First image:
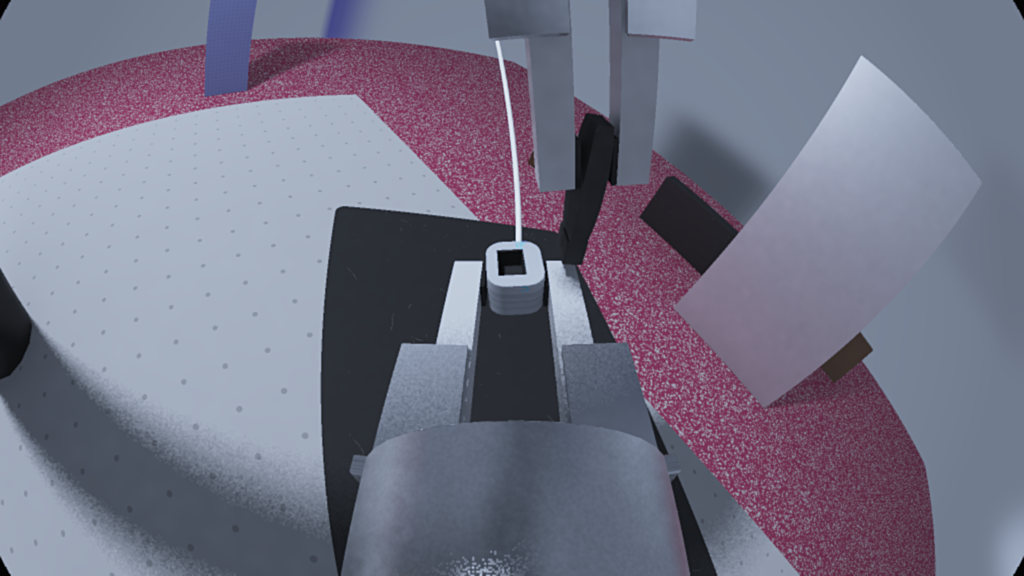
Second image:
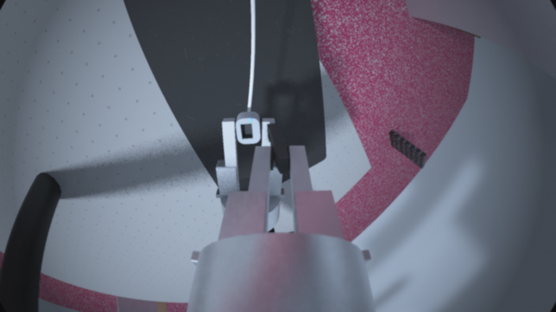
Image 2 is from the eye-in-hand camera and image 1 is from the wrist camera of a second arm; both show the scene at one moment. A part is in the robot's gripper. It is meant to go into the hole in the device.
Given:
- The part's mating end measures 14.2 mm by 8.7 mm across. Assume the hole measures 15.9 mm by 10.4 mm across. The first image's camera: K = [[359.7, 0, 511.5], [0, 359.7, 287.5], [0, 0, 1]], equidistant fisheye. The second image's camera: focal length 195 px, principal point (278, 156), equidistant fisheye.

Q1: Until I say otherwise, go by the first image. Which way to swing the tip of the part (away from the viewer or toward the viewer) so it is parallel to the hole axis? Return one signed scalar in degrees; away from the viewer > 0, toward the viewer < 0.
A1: 1
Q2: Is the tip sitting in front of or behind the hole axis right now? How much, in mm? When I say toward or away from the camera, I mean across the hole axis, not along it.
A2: 5.4 mm behind
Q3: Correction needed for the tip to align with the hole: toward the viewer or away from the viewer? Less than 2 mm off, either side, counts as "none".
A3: toward
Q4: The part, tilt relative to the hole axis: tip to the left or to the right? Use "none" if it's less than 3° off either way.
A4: left
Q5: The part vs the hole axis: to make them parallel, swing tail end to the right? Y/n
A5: no
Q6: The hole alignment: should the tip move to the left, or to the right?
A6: left
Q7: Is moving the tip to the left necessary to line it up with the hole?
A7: yes
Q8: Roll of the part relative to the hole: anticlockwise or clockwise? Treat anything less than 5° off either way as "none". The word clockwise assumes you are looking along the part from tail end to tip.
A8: none
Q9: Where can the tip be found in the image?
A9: (568, 254)
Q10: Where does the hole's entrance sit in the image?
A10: (511, 261)
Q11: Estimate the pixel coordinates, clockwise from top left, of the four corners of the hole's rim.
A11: (497, 250), (521, 249), (525, 273), (499, 275)
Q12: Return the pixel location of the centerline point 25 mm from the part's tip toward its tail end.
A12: (580, 203)
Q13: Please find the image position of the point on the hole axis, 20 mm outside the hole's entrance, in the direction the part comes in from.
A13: (511, 221)
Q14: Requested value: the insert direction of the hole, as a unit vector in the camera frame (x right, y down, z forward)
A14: [0.00, 0.72, 0.69]
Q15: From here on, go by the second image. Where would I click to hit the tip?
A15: (271, 129)
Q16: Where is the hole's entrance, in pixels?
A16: (246, 131)
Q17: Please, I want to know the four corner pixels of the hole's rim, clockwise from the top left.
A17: (240, 124), (251, 123), (252, 138), (242, 138)
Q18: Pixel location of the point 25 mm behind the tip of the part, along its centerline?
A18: (276, 142)
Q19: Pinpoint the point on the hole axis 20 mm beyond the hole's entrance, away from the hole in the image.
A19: (245, 142)
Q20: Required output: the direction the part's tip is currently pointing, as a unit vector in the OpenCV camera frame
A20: [-0.19, -0.57, 0.80]
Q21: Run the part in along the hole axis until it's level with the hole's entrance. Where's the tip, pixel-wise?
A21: (271, 128)
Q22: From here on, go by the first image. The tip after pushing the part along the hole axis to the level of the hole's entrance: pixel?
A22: (568, 257)
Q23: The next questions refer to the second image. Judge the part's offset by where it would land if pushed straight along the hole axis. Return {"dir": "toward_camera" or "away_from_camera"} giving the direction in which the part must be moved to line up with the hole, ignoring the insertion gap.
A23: {"dir": "away_from_camera"}
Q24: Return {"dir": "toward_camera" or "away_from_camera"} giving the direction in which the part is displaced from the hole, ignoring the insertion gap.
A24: {"dir": "toward_camera"}
